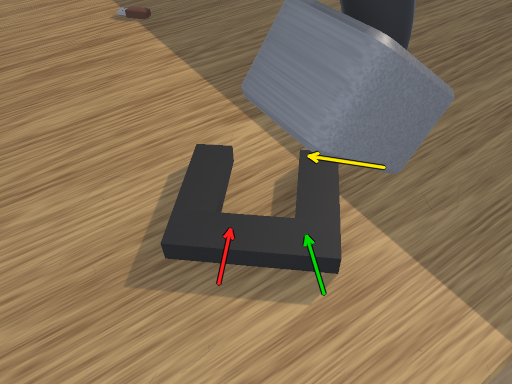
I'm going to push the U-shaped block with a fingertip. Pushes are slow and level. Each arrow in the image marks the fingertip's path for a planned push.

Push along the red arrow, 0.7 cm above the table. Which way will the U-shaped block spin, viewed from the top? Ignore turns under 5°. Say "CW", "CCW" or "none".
CW
